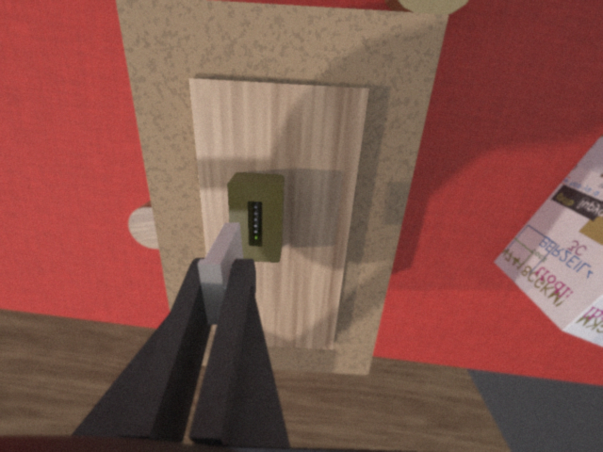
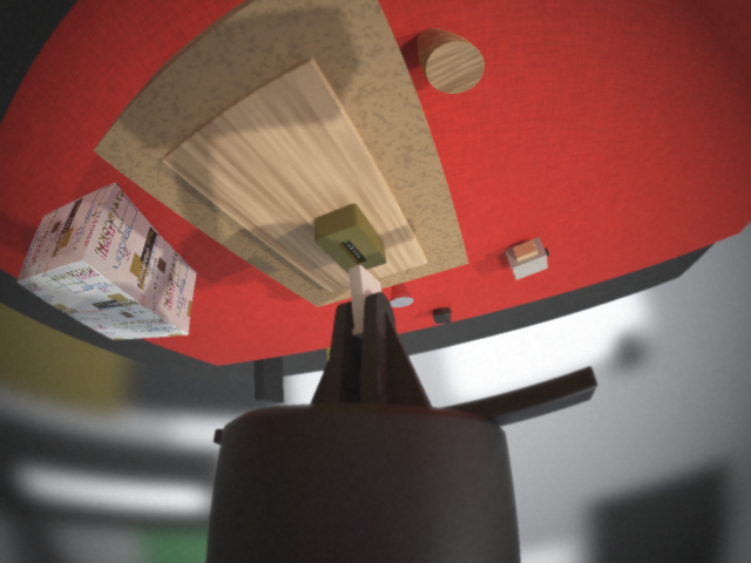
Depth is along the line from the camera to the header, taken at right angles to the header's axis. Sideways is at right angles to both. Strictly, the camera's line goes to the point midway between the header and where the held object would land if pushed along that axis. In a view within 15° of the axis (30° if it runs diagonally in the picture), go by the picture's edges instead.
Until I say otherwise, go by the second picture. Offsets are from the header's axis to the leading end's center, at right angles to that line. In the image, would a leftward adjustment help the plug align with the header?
Yes

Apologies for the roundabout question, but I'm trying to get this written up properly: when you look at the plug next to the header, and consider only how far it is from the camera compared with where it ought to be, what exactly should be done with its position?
Move it farther from the camera

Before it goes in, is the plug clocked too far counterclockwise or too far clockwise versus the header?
counterclockwise

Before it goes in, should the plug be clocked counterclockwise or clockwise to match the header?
clockwise
